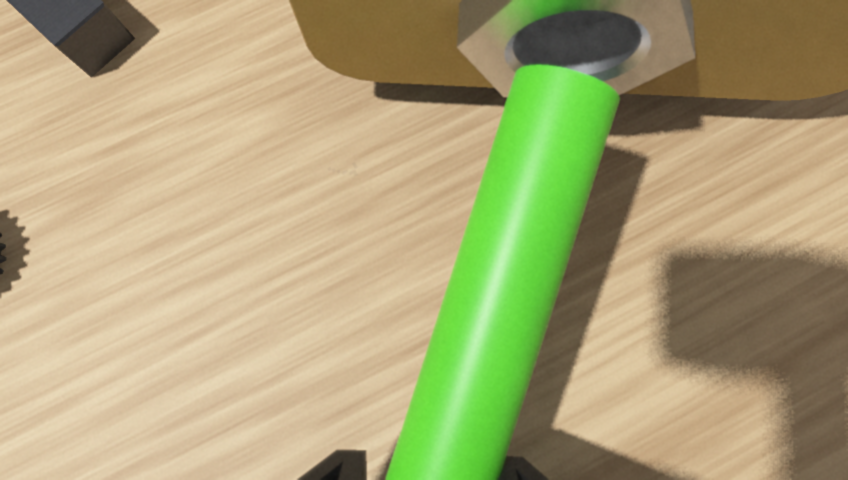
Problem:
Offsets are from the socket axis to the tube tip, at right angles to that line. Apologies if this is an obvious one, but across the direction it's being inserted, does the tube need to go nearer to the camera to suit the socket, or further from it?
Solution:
nearer
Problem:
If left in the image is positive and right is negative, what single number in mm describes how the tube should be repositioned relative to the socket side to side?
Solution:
-1.4 mm
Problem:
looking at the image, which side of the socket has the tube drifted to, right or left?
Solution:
left
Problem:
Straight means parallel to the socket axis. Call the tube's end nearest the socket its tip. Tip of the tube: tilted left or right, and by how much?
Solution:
Right by 17°
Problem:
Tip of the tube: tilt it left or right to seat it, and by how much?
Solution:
Left by 17°
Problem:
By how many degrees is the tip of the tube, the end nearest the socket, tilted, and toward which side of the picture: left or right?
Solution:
17° to the right
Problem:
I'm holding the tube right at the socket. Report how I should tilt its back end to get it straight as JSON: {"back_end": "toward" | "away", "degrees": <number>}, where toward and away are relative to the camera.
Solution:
{"back_end": "toward", "degrees": 8}
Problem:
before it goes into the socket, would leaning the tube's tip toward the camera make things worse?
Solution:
yes
